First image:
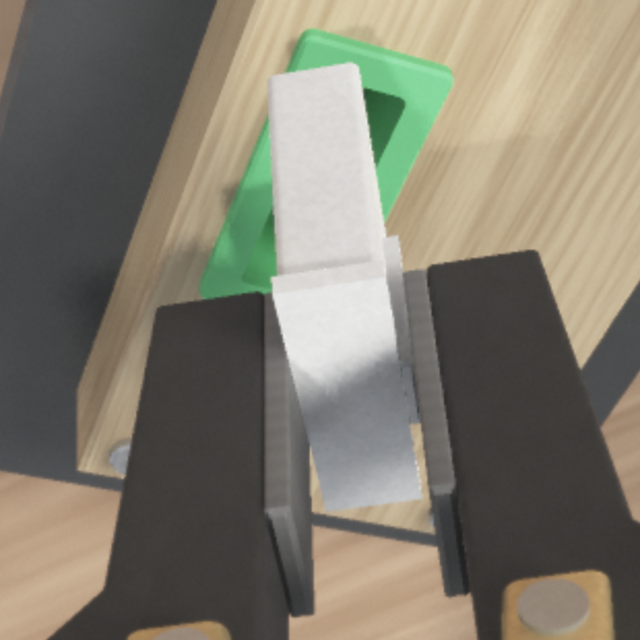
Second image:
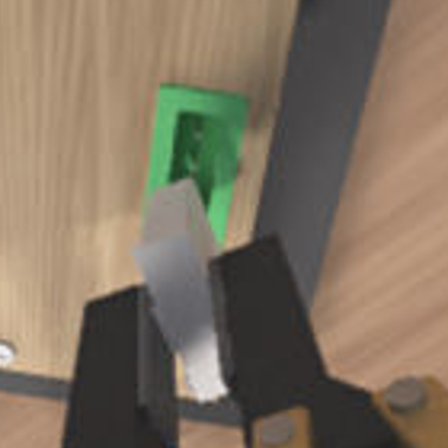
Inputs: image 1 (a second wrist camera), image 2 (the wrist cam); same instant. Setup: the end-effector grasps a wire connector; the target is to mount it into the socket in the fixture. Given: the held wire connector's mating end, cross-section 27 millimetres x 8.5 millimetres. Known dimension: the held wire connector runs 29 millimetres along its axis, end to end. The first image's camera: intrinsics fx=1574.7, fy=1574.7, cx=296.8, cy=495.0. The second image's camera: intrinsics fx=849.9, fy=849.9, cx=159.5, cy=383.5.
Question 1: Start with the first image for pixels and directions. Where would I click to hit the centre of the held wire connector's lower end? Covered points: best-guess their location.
(332, 181)
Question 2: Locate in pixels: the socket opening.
(320, 195)
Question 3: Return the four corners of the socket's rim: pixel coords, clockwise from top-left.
(328, 77), (409, 99), (313, 298), (239, 282)
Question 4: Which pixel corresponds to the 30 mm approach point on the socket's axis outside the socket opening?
(353, 391)
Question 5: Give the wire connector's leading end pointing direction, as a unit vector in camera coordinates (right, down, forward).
[-0.05, -0.78, 0.63]
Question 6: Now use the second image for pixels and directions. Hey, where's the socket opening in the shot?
(190, 184)
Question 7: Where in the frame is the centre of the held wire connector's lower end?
(197, 250)
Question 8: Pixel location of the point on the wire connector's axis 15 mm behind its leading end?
(195, 283)
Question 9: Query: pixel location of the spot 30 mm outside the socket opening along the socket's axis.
(179, 254)
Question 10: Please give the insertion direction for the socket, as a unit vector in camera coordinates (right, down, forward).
[0.09, -0.57, 0.82]
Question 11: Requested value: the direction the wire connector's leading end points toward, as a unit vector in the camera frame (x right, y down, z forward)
[0.06, -0.52, 0.86]
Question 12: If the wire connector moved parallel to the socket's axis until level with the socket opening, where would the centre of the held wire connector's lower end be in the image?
(199, 227)
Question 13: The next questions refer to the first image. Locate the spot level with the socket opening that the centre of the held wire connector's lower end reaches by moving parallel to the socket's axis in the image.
(322, 122)
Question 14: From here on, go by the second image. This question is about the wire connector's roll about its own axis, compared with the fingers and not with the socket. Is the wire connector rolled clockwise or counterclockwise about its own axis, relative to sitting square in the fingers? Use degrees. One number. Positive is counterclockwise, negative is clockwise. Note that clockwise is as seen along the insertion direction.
0
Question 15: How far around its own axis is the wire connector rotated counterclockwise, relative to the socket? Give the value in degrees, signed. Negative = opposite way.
30
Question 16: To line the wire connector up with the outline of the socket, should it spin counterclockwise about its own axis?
no
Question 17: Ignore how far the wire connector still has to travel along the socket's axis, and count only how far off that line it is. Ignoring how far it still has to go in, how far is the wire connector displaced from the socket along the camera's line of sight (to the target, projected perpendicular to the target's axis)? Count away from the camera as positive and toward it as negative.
+8.7 mm
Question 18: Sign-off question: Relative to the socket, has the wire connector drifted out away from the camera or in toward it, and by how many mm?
Out away from the camera, 8.7 mm
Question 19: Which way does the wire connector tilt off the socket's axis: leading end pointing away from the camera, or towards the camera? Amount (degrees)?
4° away
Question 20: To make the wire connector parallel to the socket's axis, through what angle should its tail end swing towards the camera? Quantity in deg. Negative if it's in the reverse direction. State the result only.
-4
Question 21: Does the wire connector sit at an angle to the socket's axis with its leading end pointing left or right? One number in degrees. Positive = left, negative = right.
1
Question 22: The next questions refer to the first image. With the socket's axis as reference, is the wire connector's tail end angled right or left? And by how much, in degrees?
3° left
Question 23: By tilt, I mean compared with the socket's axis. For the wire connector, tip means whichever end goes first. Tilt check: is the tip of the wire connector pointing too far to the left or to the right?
right
